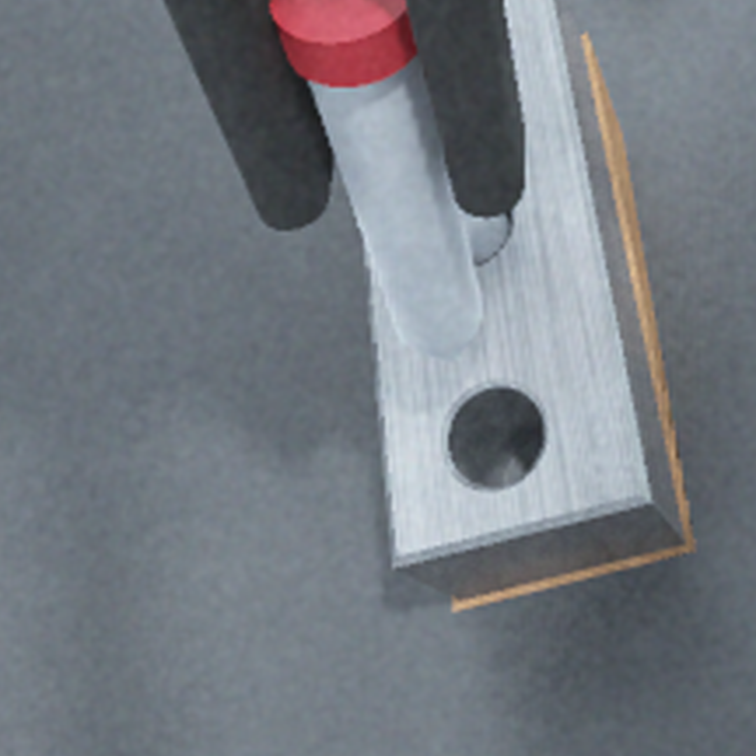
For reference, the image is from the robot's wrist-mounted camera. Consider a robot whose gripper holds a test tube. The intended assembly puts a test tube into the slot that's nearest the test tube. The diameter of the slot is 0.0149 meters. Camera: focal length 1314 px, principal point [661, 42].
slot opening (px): [494, 434]
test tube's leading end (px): [450, 353]
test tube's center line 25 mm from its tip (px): [422, 257]
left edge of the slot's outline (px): [446, 436]
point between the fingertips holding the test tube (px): [395, 171]
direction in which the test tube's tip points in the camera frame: [0.03, 0.67, 0.74]
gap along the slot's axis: 16.0 mm
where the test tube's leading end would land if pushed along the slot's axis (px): [481, 384]
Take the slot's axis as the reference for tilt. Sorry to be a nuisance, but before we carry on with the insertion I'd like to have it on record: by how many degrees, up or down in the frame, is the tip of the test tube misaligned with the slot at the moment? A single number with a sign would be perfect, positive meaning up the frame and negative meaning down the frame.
-12°
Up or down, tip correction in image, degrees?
Up 12°
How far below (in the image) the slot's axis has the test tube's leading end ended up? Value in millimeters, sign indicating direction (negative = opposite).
-7.6
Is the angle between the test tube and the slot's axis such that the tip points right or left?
left
